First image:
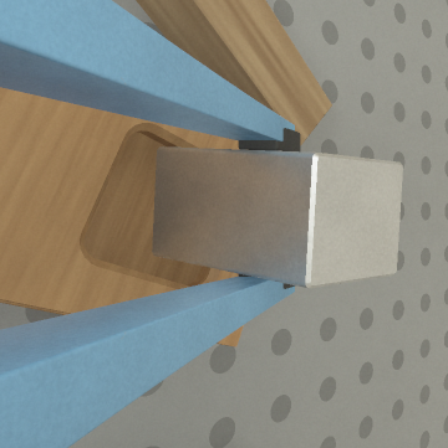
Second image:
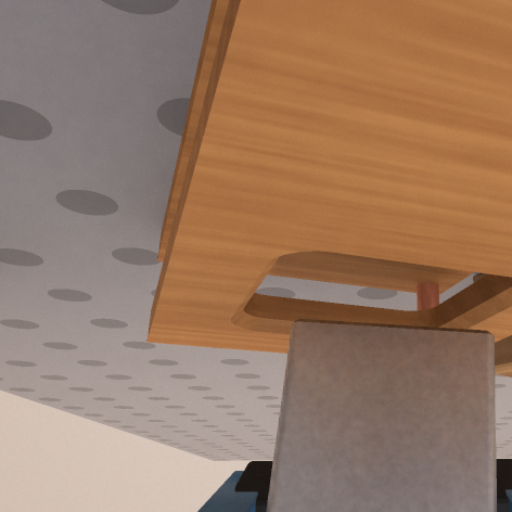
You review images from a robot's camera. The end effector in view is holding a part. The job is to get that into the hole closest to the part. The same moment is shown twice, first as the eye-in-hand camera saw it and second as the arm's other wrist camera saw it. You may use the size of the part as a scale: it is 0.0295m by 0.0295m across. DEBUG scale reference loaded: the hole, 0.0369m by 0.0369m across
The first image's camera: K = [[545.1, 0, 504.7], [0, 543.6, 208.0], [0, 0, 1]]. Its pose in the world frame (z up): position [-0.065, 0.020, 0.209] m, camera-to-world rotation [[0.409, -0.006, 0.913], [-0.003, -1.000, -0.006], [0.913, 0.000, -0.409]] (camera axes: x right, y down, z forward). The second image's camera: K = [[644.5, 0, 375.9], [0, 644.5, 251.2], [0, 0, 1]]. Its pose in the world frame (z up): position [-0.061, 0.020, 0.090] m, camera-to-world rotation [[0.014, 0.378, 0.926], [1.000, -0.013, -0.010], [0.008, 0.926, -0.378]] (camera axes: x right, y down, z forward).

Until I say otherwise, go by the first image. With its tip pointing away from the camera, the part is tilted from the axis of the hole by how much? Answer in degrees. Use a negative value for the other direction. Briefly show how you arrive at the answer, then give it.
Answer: Tip at (206, 202)
50 mm back along its center line: (330, 216)
If it were straight, that would be at (342, 201)
The difference has a component of 11.9 px nearer to the camera
At about 2.78 px/mm, that's 11.9 / 2.78 = 4.3 mm
Its back end leans asin(4.3 / 50) = 5° that way, so its tip points further from the camera
=> 5
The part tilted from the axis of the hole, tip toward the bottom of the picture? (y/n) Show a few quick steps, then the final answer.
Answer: Tip at (206, 202)
50 mm back along its center line: (330, 216)
If it were straight, that would be at (342, 201)
The difference has a component of 15.2 px toward the bottom of the picture
At about 4.01 px/mm, that's 15.2 / 4.01 = 3.8 mm
Its back end leans asin(3.8 / 50) = 4° that way, so its tip points toward the top of the picture
=> no
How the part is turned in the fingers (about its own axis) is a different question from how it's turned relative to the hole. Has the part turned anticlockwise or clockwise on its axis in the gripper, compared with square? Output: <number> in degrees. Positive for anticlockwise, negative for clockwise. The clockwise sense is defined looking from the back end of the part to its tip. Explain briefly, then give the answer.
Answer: Across its tip, its midline runs from (203, 250) to (208, 153)
Square in the fingers, that would run from (204, 250) to (208, 153)
So it's rolled about 0°
=> 0
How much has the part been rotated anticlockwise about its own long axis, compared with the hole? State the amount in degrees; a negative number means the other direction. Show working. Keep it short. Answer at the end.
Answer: Across its tip, its midline runs from (203, 250) to (208, 153)
Matched to the hole, that would run from (185, 247) to (225, 159)
So it's rolled about 22° anticlockwise
=> 22
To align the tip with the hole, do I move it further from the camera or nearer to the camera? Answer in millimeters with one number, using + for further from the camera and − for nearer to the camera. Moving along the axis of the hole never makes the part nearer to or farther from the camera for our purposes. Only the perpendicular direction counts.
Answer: -4.8
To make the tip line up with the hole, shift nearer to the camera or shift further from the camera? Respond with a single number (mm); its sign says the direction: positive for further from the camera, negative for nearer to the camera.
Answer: -4.8
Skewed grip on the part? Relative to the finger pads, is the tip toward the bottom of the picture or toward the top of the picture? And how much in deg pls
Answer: 4° up
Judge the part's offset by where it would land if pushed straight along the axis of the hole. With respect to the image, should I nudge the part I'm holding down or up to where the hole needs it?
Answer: down
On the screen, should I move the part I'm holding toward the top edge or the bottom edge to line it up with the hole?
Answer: bottom
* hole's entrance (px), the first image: (175, 211)
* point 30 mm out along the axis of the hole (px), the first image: (251, 212)
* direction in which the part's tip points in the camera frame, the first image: [-0.87, -0.08, 0.48]
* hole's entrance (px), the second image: (373, 308)
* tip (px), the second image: (391, 354)
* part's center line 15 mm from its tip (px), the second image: (385, 448)
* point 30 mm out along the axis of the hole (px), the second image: (375, 508)
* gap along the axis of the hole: 6.5 mm
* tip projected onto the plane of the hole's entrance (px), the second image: (390, 316)
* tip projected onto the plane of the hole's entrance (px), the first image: (191, 202)
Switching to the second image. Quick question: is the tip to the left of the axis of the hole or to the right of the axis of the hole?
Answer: right
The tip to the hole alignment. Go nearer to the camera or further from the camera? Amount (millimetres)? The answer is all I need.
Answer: 4.8 mm nearer
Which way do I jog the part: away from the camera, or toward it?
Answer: toward
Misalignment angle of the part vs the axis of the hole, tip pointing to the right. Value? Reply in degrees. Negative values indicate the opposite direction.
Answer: 4
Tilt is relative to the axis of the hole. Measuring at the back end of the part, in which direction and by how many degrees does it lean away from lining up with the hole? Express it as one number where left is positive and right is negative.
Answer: +4°
